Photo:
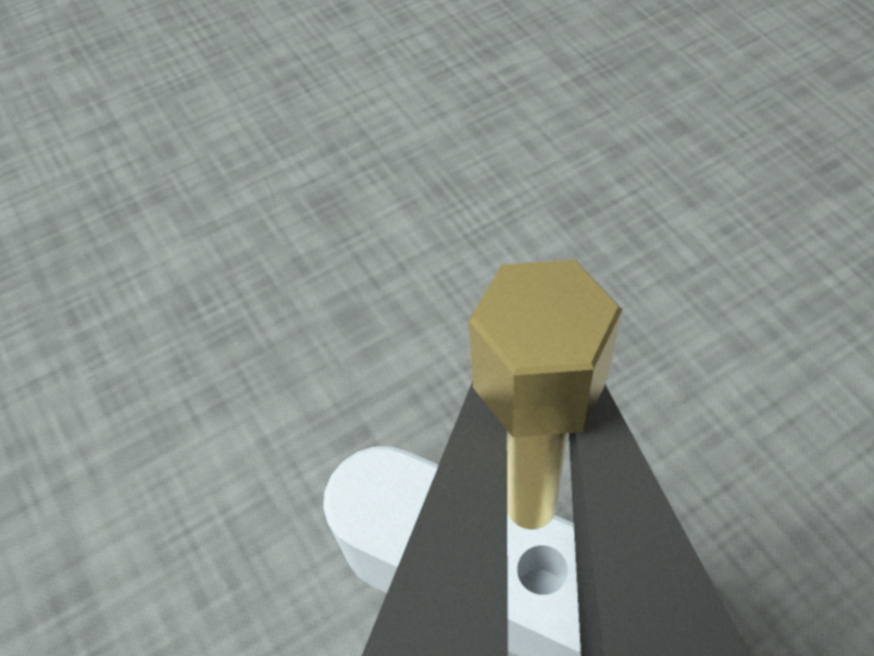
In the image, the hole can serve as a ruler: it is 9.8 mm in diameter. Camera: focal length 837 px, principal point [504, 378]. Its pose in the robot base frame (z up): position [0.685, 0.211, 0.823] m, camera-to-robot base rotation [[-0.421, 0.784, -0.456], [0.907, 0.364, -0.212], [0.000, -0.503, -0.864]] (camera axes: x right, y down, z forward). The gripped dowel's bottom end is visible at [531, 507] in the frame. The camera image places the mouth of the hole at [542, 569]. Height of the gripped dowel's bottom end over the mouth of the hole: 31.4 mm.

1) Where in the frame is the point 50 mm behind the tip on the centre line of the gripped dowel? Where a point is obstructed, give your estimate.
[544, 333]
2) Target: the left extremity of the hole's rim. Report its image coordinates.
[516, 566]
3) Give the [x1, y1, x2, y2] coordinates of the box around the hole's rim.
[516, 545, 567, 595]
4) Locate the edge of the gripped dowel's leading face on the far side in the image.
[533, 489]
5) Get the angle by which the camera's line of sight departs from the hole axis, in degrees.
17.5 deg
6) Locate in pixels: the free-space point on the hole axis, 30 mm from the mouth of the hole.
[549, 512]
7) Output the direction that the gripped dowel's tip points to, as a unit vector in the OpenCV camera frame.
[0.00, 0.50, 0.86]
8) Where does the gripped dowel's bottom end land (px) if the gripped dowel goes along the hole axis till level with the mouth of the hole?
[526, 568]
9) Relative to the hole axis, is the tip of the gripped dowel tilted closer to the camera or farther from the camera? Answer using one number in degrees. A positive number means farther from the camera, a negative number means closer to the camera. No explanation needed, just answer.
0.0
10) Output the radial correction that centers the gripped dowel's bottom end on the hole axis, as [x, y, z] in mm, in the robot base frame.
[-1.1, 2.8, 0.0]
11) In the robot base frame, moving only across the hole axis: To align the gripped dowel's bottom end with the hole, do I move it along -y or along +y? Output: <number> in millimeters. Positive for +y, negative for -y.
3
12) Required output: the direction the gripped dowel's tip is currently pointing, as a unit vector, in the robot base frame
[0.00, 0.00, -1.00]
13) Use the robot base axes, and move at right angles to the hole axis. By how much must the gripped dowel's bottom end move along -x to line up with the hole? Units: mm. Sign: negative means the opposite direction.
1
